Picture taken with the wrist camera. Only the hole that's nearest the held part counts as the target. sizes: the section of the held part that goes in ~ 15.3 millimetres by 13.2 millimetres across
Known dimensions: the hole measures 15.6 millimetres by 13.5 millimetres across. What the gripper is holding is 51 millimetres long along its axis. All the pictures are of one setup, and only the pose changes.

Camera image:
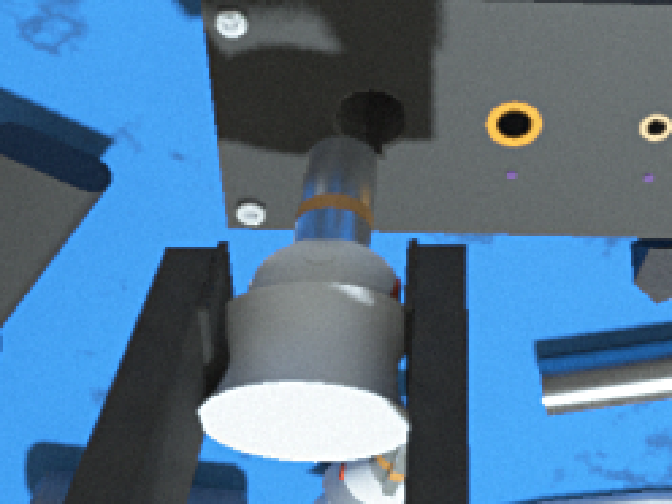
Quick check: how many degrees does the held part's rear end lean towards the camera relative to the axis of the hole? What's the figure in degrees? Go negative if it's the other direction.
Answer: -11.1
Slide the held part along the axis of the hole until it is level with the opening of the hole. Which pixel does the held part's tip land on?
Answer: (349, 120)

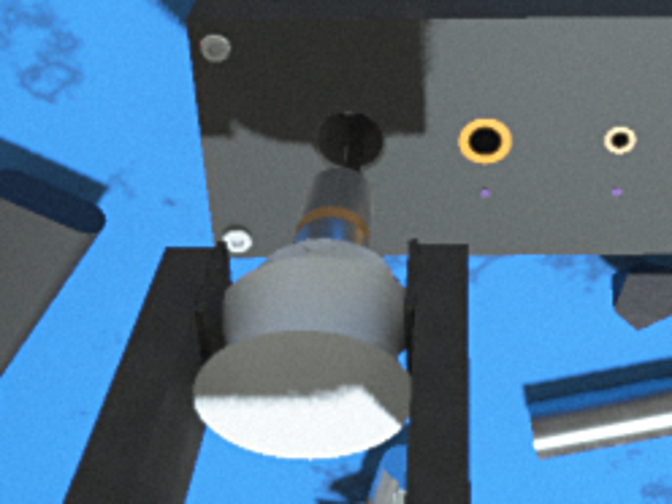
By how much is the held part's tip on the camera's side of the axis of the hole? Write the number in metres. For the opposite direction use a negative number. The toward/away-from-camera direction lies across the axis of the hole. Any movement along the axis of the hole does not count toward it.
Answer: 0.0000
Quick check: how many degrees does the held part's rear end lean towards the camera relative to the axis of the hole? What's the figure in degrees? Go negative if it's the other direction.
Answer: 0.0
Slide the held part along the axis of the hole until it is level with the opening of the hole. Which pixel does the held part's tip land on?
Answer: (349, 142)
